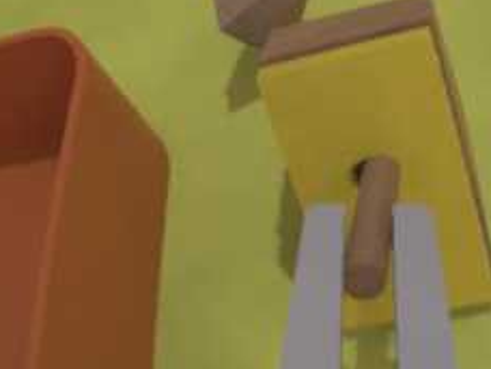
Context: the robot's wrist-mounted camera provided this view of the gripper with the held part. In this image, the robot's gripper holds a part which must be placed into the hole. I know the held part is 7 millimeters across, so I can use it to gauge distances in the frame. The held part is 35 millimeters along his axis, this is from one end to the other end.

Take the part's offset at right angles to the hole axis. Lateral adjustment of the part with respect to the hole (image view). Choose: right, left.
Left

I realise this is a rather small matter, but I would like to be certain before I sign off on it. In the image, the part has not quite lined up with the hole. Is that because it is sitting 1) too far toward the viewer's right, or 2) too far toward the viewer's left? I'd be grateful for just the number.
1

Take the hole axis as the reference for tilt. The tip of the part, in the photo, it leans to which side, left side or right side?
right

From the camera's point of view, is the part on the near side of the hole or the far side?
The near side.

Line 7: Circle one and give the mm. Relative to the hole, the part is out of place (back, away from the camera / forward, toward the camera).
Forward, toward the camera, 3.0 mm
